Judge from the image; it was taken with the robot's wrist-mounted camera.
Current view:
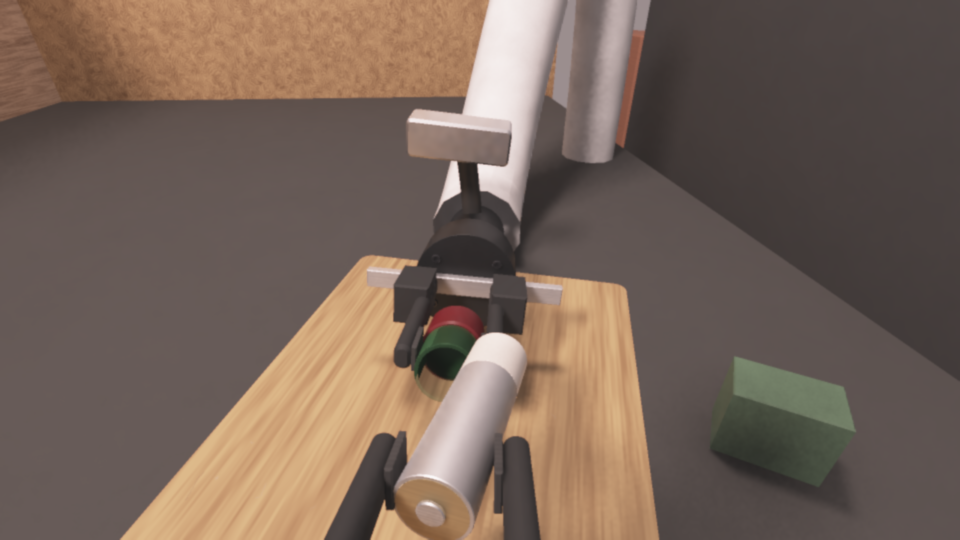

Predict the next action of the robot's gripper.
Tilt the gripped battery's back end 11.9 degrees right and 11.8 degrees to the near side, pivoting on its tip. Shift the gripped battery 20 mm left and 11 mm to the far side. Then slide it straight in.
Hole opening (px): (445, 373)
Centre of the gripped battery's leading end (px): (499, 357)
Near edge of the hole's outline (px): (448, 347)
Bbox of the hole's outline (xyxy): [417, 347, 473, 399]
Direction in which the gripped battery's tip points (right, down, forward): [0.27, -0.36, 0.90]
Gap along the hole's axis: 4 mm
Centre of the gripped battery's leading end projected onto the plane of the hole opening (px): (499, 353)
